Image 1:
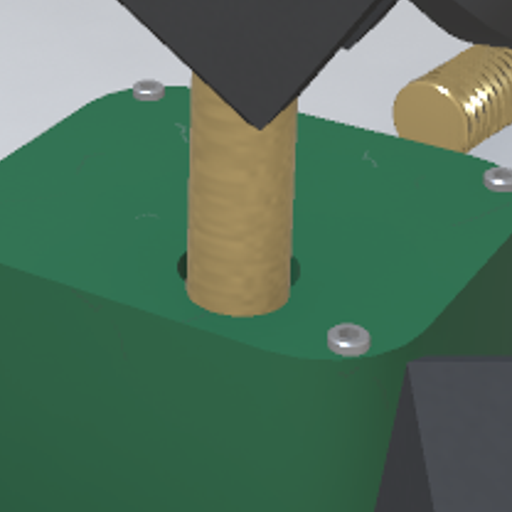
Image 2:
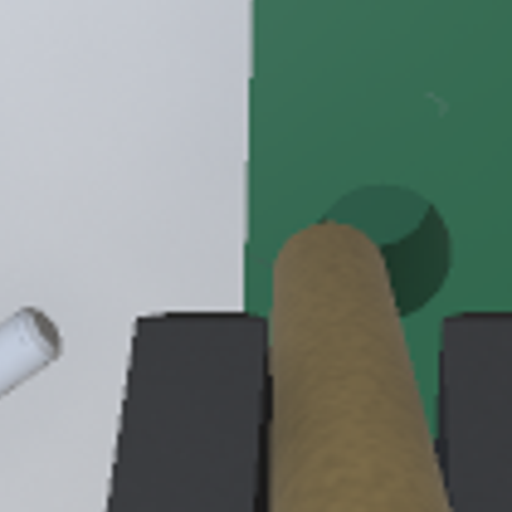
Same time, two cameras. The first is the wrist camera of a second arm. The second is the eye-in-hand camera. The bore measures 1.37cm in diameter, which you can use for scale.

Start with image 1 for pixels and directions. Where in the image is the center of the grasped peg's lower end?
(237, 290)
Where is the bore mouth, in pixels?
(238, 267)
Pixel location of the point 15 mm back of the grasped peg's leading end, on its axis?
(242, 163)
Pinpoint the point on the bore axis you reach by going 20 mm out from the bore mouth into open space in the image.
(240, 103)
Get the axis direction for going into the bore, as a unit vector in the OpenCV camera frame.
[0.03, 0.94, 0.33]
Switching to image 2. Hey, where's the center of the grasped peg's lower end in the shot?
(329, 278)
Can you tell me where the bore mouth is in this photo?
(381, 252)
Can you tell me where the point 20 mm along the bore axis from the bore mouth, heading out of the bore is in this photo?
(389, 322)
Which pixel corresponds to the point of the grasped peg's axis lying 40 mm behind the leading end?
(352, 457)
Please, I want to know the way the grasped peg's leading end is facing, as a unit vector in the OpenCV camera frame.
[-0.07, -0.10, 0.99]
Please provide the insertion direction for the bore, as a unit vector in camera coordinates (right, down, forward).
[-0.03, -0.10, 0.99]
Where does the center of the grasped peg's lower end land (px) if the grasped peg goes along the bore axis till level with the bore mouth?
(329, 277)
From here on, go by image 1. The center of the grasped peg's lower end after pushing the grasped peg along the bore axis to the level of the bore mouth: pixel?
(237, 293)
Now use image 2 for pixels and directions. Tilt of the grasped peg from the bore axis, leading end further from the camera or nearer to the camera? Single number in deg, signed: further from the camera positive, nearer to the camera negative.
0
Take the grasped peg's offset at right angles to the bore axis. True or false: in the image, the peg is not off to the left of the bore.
False
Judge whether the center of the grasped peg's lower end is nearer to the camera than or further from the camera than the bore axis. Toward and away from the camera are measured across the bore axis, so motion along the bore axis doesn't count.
further
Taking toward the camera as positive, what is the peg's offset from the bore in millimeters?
-2 mm
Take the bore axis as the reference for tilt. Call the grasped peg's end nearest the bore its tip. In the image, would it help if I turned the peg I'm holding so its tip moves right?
Yes
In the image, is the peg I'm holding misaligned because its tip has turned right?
No
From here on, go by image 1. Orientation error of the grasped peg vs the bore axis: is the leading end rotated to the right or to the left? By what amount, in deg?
left, 1 deg
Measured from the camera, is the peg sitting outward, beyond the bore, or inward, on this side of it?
Inward
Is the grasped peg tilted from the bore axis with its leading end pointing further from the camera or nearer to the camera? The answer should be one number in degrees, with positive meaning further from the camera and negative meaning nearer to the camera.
-2
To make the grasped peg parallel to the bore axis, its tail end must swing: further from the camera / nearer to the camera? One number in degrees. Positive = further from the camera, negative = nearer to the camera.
-2
